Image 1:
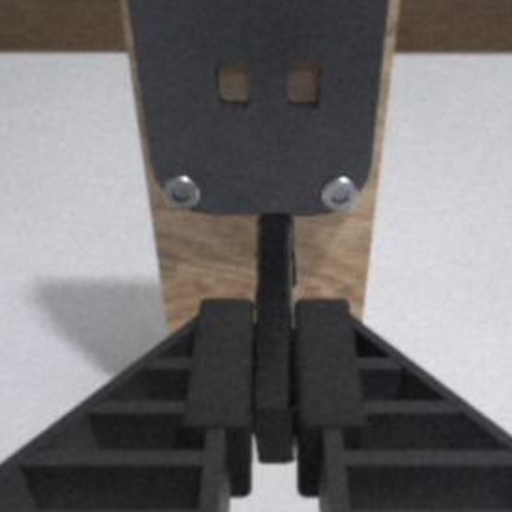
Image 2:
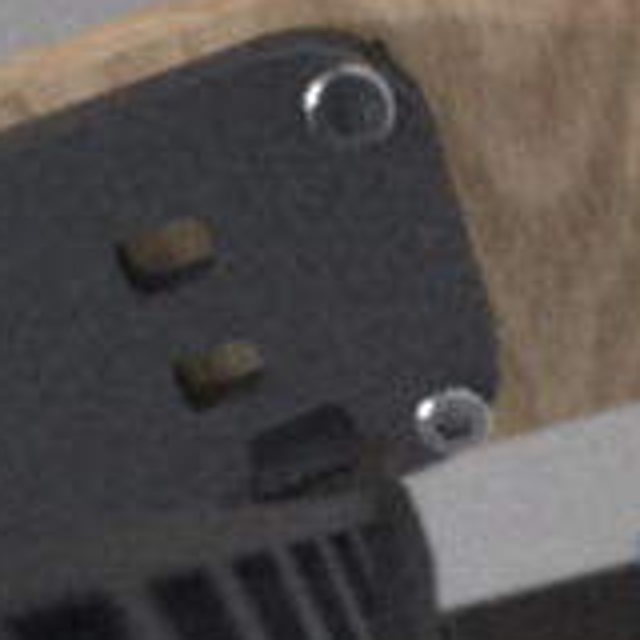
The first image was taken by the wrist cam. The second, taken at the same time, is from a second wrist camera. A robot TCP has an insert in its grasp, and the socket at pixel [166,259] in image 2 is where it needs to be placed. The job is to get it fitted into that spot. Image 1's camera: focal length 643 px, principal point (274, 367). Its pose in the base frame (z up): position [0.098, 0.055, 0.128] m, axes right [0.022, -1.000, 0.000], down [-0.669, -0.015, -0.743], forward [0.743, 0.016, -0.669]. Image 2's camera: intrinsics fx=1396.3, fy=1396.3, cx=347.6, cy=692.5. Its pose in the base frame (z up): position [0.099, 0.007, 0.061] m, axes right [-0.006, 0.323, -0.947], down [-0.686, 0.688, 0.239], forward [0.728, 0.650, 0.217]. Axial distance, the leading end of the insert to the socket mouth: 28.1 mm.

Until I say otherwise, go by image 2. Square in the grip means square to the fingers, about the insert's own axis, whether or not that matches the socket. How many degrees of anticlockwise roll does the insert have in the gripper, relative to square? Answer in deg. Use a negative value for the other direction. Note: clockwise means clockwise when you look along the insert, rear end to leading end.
3
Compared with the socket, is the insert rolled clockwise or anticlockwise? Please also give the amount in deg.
anticlockwise, 3°
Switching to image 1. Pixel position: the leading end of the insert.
(276, 234)
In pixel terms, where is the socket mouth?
(303, 86)
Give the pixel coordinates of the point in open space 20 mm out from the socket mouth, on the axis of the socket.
(305, 134)
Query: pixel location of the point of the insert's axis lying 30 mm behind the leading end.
(274, 396)
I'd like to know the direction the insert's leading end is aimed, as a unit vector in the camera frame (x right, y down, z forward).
[0.01, -0.75, 0.66]
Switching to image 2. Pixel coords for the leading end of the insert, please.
(305, 449)
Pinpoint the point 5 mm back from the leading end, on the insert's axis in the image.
(312, 488)
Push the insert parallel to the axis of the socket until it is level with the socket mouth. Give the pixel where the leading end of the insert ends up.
(311, 259)
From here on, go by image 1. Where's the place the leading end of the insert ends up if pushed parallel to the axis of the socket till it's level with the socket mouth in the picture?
(279, 152)
